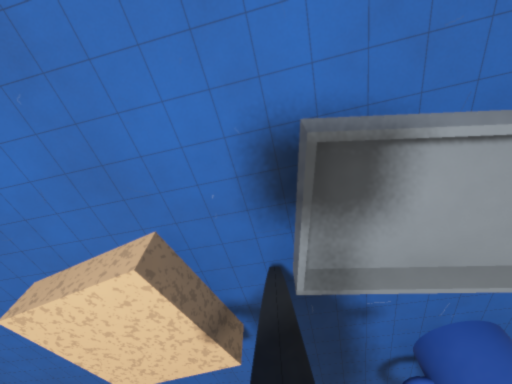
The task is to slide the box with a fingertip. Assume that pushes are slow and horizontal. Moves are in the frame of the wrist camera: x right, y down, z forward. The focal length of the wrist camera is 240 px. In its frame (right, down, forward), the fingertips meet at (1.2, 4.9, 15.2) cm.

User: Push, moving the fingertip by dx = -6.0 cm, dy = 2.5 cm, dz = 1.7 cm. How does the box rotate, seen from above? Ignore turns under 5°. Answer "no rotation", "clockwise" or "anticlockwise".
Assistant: no rotation
